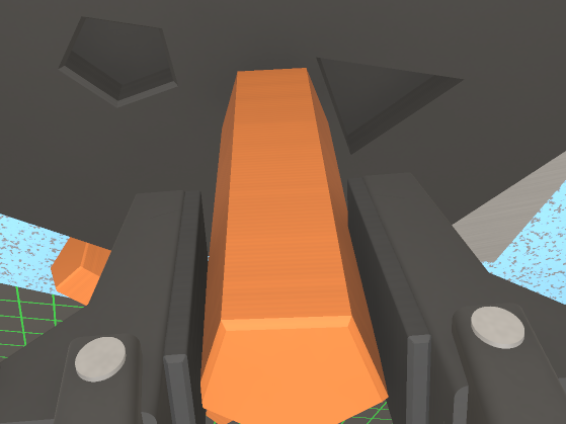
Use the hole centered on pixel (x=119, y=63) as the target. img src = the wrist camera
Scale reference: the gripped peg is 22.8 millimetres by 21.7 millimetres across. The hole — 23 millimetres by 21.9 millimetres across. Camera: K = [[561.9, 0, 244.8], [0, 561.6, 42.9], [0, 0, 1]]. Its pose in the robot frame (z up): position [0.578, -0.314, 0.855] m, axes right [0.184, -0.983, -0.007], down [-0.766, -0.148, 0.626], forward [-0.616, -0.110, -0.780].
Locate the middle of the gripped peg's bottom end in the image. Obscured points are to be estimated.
(273, 108)
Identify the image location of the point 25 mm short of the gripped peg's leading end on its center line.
(278, 182)
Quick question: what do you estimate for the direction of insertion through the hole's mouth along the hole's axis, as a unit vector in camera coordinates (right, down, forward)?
[0.01, -0.63, 0.78]
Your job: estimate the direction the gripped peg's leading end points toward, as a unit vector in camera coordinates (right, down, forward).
[0.02, -0.40, 0.91]
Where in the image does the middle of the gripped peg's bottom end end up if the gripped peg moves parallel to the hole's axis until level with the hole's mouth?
(273, 97)
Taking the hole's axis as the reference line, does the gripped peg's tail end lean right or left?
left
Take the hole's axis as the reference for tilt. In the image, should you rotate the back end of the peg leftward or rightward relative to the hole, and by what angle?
Rightward, 3°
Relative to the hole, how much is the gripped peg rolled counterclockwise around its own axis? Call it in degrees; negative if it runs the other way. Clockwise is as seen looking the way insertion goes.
15
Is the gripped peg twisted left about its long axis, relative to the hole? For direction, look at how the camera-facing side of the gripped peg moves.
yes
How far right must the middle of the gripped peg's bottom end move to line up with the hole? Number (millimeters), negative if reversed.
-33
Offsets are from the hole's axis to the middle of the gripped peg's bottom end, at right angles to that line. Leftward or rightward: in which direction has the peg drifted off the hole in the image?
Rightward
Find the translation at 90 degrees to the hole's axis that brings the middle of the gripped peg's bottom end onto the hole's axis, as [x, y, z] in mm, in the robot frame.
[3.4, 33.4, 0.0]
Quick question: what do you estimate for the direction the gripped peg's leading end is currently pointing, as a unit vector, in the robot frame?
[-0.25, -0.06, -0.97]
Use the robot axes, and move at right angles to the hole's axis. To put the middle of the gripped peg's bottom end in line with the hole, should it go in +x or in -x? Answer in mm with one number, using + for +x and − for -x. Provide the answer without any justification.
3
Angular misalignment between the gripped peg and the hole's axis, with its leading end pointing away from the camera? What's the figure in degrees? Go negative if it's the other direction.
15
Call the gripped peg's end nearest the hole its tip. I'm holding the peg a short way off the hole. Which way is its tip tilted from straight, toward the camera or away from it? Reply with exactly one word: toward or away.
away
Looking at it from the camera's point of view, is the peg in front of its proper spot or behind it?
behind
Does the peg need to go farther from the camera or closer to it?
Closer to the camera, by 5 mm.
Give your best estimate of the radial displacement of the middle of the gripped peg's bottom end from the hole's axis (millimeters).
34
